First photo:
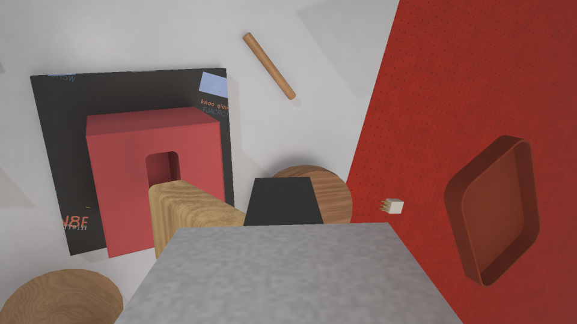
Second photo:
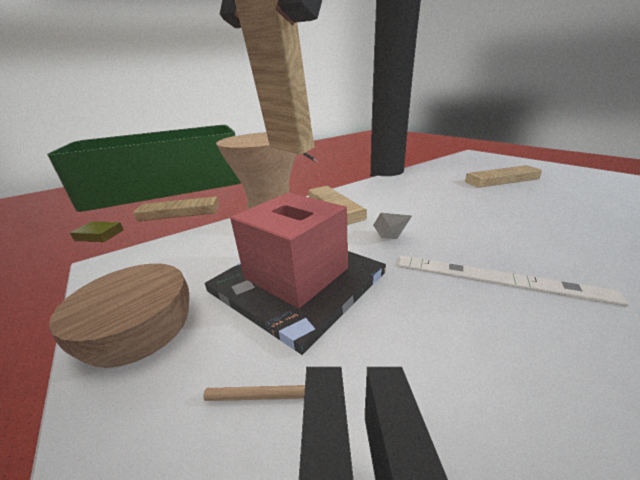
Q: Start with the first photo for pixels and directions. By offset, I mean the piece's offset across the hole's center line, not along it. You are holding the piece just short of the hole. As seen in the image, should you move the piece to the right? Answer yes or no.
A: Yes

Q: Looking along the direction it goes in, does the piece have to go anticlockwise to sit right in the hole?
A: Yes

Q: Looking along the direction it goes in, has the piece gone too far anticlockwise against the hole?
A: No

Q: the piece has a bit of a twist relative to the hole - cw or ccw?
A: cw

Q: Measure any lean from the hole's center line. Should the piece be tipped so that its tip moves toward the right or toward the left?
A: Its tip should move toward the right.

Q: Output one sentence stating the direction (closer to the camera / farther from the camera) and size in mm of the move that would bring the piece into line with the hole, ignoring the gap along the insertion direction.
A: Move it 2.6 mm farther from the camera.

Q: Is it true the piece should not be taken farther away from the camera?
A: No

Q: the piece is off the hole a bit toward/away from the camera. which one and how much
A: toward, 2.6 mm
